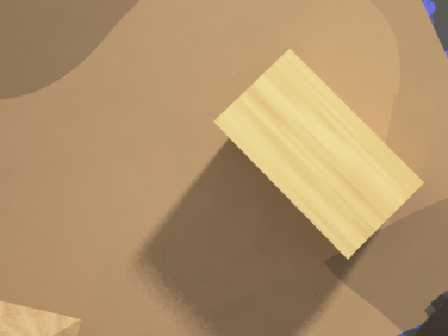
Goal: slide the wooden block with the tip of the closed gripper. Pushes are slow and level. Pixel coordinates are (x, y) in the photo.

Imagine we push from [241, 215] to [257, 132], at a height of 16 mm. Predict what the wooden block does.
It slides, and turns clockwise by about 20° (seen from above).
